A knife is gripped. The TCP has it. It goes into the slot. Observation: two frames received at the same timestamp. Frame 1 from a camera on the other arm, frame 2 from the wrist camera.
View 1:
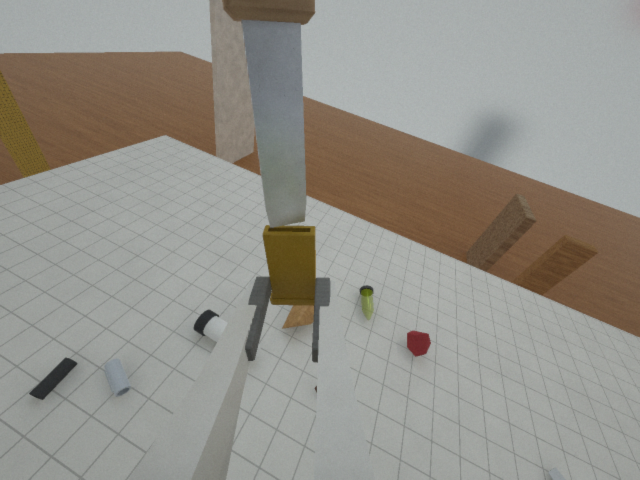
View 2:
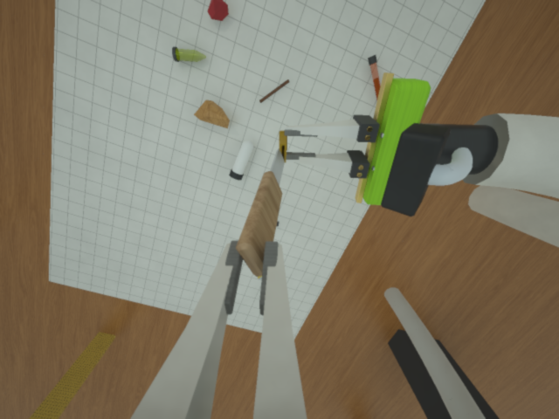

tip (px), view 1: (287, 224)
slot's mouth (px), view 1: (289, 229)
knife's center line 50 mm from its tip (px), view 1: (275, 65)
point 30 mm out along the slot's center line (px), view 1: (282, 150)
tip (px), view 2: (281, 154)
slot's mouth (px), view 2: (283, 153)
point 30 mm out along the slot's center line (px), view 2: (282, 166)
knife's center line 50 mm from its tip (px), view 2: (274, 177)
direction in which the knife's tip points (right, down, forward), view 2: [0.11, -0.57, 0.82]
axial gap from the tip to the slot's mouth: 1.3 mm
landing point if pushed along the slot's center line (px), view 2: (281, 154)
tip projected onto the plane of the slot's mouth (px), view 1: (287, 226)
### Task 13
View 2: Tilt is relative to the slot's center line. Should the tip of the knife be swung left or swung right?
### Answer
It should be swung left.
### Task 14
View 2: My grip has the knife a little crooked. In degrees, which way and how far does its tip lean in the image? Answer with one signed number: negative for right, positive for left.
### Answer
-5°
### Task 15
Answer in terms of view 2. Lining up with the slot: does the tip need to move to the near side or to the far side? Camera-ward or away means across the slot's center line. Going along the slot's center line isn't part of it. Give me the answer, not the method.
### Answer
near side
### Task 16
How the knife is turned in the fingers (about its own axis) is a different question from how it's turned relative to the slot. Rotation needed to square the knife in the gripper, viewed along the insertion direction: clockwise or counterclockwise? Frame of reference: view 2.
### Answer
Clockwise
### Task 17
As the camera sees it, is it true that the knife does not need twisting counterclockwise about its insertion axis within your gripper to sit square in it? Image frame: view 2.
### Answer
Yes
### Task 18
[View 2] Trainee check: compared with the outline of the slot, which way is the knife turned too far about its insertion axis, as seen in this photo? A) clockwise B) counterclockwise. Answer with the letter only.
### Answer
B
